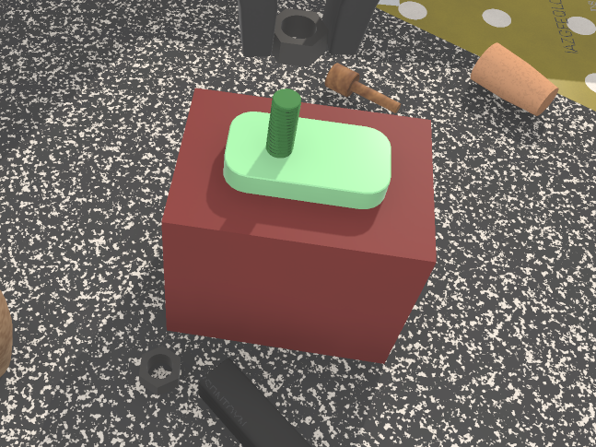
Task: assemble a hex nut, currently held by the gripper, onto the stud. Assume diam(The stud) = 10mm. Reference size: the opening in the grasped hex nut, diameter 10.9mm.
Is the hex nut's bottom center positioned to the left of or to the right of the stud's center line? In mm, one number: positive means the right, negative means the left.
0.2
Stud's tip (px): (287, 98)
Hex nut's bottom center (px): (295, 48)
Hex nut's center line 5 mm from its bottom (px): (297, 36)
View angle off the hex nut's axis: 49.8°
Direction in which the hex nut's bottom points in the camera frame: [-0.04, 0.61, 0.79]
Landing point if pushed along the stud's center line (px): (287, 98)
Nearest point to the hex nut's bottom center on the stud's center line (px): (294, 48)
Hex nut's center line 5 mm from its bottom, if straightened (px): (297, 36)
